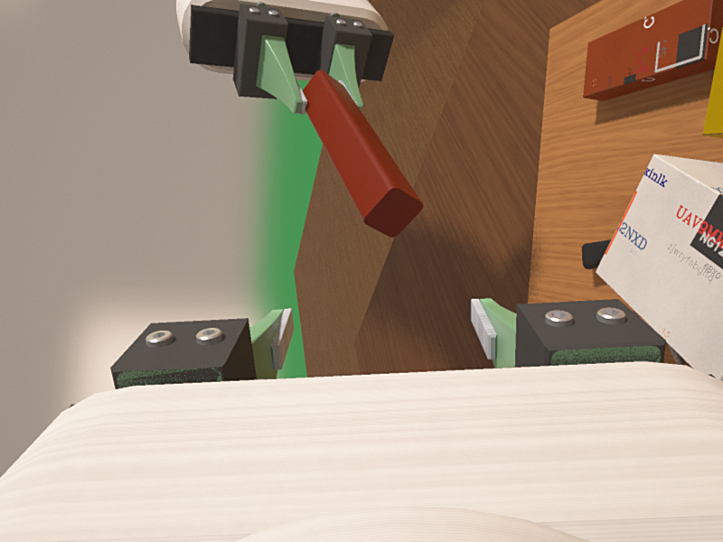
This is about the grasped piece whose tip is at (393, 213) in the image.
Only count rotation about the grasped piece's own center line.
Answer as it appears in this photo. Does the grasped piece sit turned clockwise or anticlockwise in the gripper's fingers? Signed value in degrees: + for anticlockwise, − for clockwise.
-28

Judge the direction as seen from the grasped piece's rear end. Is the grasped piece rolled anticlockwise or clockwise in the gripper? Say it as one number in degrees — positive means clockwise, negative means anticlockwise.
-28

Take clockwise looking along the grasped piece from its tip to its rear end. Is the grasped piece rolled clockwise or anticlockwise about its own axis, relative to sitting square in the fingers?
clockwise
